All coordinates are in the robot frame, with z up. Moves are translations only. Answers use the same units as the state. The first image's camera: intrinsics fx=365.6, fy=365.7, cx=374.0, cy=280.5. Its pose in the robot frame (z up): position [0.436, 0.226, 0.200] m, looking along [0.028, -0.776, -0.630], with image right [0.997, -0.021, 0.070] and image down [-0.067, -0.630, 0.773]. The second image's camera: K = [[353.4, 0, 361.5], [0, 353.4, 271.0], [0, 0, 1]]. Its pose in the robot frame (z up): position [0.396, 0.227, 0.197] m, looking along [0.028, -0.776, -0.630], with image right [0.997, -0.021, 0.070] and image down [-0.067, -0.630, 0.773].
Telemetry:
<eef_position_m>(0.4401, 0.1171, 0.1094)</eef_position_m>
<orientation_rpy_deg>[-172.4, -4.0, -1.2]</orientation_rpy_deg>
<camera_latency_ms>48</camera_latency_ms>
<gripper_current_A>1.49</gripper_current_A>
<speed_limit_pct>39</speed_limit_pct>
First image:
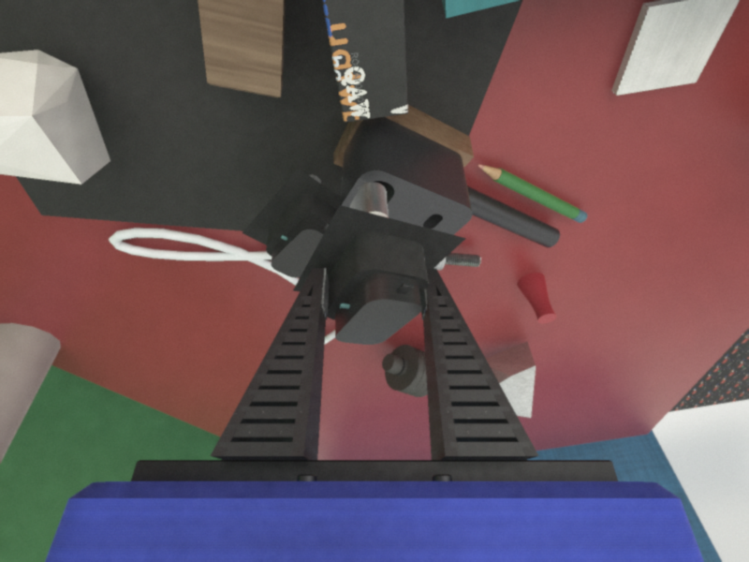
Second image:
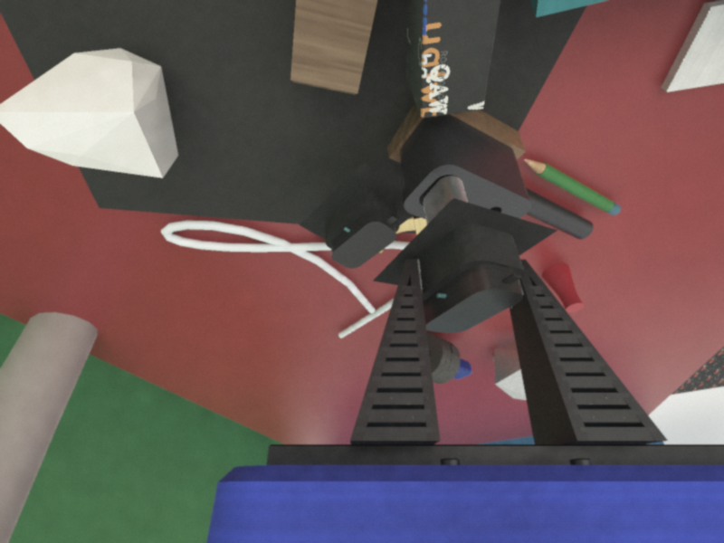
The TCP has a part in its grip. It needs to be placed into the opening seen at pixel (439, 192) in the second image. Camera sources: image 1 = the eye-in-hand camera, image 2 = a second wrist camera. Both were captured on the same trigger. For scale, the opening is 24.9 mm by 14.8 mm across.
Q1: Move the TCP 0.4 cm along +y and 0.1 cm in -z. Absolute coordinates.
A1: (0.4401, 0.1211, 0.1084)

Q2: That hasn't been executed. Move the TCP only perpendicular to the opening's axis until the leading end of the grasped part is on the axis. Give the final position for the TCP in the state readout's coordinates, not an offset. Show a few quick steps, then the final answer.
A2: Now at (0.4401, 0.1171, 0.1094)
Move by (0.0028, -0.0126, -0.0015)
x: 0.4401 + 0.0028 = 0.4429
y: 0.1171 - 0.0126 = 0.1045
z: 0.1094 - 0.0015 = 0.1079
Final answer: (0.4429, 0.1045, 0.1079)
